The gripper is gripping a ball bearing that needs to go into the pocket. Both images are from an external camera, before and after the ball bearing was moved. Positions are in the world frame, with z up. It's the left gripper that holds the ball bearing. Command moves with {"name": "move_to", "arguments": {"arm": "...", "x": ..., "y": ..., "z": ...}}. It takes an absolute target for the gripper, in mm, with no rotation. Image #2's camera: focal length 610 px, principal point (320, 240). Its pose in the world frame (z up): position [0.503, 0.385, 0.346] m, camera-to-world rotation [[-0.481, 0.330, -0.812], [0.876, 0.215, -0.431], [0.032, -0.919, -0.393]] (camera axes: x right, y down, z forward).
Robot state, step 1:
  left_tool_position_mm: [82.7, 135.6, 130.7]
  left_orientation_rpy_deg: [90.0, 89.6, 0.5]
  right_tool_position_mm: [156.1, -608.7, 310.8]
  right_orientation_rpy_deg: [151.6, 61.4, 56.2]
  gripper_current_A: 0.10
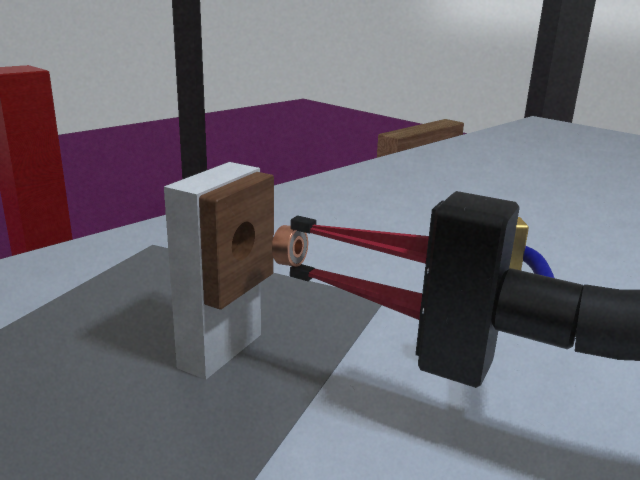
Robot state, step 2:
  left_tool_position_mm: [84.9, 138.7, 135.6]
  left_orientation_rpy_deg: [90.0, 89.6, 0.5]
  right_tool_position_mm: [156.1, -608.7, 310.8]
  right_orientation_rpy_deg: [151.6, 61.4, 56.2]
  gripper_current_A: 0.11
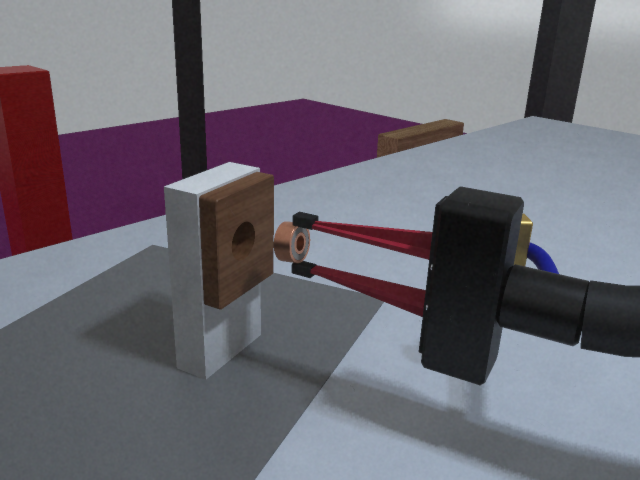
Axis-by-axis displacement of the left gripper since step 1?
[2.2, 3.1, 4.9]
